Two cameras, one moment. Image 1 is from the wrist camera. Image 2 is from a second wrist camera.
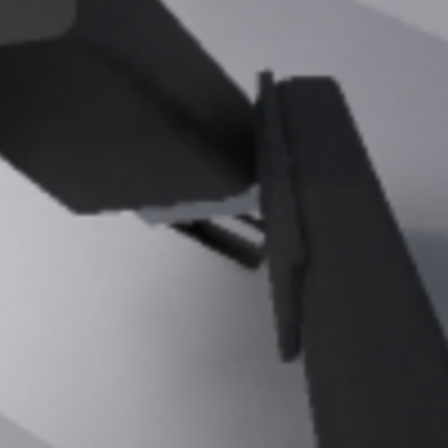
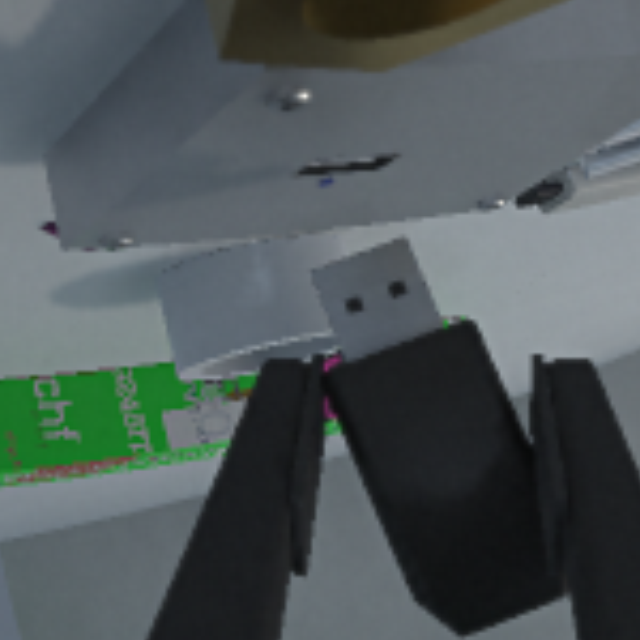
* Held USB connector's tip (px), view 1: (207, 198)
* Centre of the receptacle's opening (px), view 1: (217, 225)
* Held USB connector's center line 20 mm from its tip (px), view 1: (128, 128)
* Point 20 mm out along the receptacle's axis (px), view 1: (164, 169)
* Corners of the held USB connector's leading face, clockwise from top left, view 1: (148, 185), (266, 169), (268, 211), (148, 226)
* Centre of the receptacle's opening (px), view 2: (347, 165)
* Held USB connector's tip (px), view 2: (358, 255)
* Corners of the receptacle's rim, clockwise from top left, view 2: (292, 176), (313, 160), (401, 153), (379, 169)
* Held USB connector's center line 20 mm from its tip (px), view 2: (422, 410)
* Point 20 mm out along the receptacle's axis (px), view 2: (394, 320)
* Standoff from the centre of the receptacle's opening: 11.4 mm
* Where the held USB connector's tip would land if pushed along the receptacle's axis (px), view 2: (332, 168)
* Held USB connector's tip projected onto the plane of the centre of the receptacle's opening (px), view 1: (235, 228)
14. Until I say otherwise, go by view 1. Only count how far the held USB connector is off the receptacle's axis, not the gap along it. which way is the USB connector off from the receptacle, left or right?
right
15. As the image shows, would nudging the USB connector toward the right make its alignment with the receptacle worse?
Yes
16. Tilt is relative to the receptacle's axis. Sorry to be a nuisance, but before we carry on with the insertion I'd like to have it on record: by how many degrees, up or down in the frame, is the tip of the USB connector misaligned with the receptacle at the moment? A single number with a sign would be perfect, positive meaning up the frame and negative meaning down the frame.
-2.7°
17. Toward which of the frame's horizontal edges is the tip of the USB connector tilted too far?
Toward the bottom edge
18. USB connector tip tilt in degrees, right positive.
5.3
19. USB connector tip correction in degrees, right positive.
-5.3
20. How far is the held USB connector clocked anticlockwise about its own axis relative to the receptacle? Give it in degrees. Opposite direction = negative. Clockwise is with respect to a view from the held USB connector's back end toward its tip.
+34.6
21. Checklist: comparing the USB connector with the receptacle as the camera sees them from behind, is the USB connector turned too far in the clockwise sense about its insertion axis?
No
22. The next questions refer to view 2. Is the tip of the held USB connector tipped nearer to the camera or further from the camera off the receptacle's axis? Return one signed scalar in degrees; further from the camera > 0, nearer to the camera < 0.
-2.7
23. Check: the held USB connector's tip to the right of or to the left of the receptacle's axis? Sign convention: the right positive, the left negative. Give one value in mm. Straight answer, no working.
-1.8
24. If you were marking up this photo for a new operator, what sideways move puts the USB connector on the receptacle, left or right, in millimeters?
Right, 1.8 mm
